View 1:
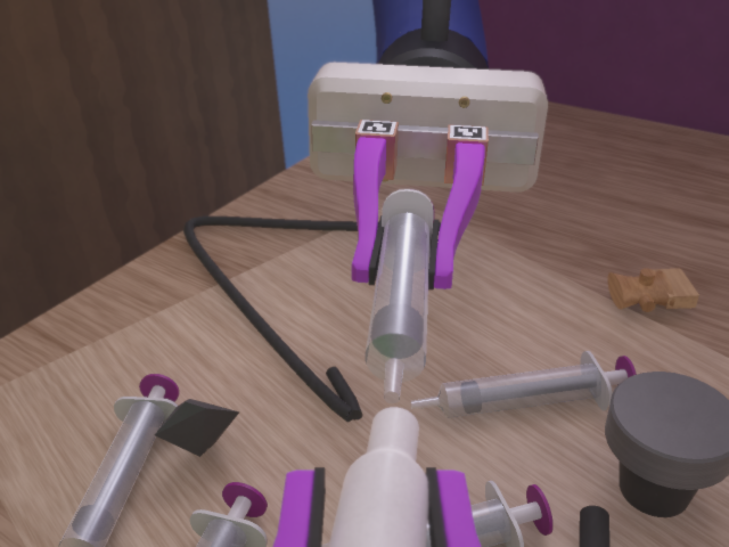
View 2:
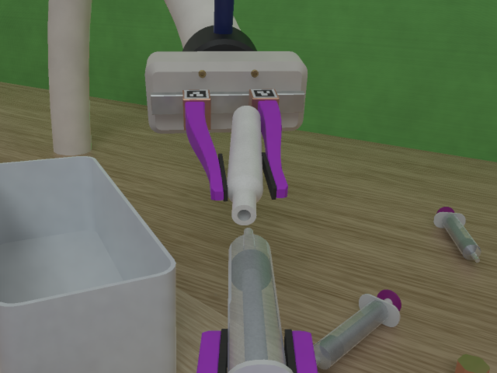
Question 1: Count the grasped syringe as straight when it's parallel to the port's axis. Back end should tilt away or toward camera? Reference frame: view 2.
away

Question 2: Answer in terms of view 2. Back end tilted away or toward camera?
toward

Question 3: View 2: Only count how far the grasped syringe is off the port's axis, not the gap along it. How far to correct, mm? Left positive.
1.9 mm

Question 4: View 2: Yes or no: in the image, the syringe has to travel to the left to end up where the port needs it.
Yes

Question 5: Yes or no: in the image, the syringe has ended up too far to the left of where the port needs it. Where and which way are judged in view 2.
No

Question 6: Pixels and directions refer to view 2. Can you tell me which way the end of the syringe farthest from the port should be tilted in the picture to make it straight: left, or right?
Left

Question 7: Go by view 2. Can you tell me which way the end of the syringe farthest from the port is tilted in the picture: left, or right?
Right
